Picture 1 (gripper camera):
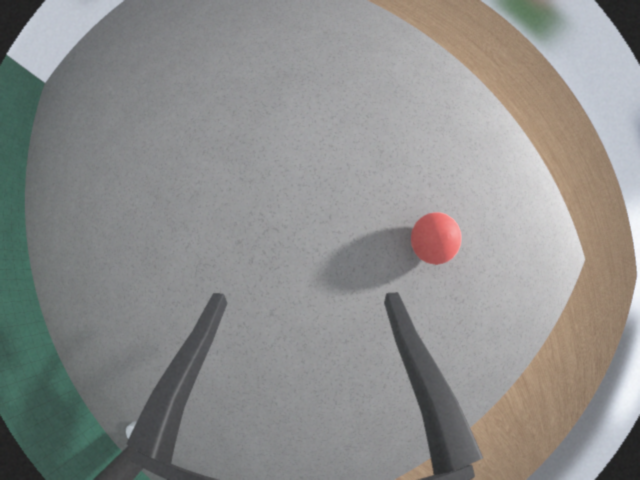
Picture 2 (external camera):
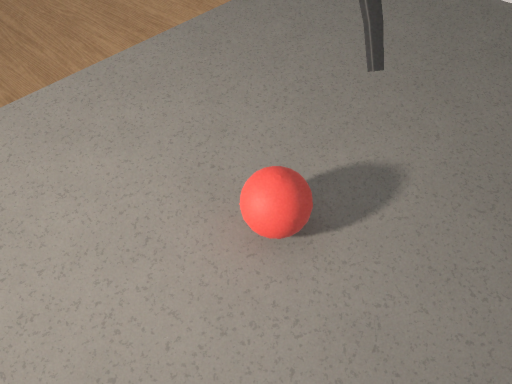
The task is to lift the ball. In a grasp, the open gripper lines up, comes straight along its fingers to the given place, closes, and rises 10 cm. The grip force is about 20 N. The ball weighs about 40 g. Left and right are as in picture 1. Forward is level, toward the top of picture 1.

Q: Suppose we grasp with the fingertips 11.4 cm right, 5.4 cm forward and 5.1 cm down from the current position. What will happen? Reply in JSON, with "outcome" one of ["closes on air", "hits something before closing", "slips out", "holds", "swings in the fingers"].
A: {"outcome": "slips out"}
